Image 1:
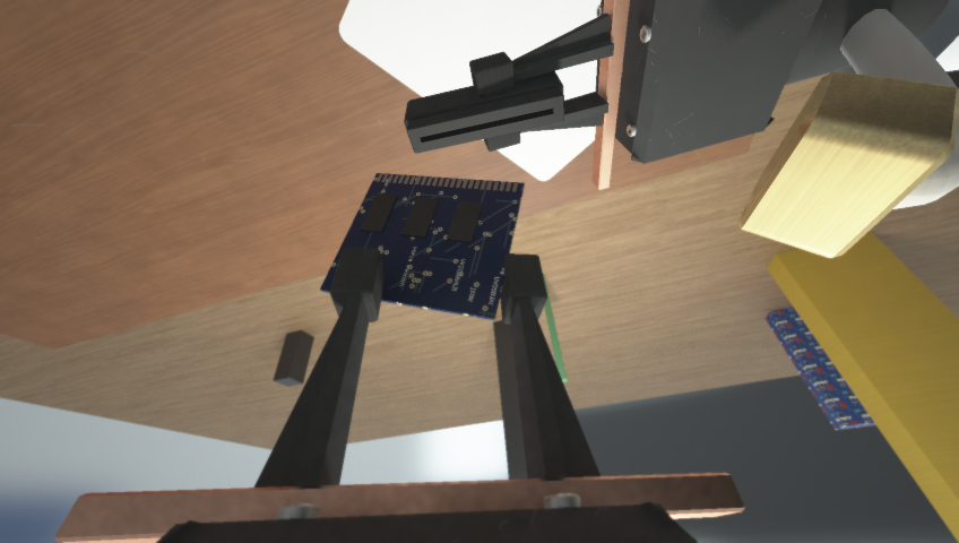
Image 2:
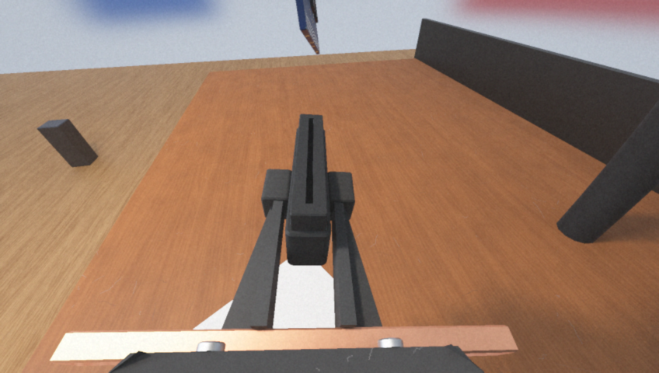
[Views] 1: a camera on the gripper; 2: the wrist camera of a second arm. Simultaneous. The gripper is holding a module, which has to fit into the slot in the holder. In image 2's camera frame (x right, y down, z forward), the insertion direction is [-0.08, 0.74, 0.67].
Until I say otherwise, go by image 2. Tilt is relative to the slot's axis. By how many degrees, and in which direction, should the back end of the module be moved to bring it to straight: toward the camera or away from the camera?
19°, toward the camera
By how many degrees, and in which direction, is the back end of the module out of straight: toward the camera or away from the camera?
19°, away from the camera
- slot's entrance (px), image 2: [310, 151]
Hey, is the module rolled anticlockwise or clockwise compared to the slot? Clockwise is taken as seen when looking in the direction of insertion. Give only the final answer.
clockwise
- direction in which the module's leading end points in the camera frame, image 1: [0.23, -0.86, 0.45]
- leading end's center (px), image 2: [313, 45]
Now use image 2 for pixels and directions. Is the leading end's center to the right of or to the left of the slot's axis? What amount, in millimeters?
left, 0.3 mm
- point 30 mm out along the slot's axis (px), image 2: [313, 58]
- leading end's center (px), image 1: [447, 178]
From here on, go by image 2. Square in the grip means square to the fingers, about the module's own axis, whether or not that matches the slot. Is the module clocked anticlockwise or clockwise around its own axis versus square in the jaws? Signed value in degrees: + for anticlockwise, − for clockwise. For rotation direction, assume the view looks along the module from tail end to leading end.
15
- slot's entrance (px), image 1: [485, 125]
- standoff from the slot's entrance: 29.9 mm
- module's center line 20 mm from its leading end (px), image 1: [429, 228]
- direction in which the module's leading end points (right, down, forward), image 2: [0.12, 0.91, 0.40]
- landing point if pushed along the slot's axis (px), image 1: [447, 135]
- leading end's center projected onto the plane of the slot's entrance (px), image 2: [310, 130]
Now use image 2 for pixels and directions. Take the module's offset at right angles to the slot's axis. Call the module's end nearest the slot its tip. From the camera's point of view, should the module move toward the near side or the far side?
Toward the near side.
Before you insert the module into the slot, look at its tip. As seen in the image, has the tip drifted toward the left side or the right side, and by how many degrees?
The right side, 11 degrees
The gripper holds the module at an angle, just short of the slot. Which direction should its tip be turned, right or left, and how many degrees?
Left, 11 degrees
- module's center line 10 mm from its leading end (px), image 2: [308, 7]
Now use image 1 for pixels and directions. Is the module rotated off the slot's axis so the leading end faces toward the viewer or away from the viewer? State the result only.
toward
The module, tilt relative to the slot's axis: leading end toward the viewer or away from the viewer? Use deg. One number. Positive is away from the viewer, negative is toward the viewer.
-14
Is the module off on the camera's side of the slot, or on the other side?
the other side
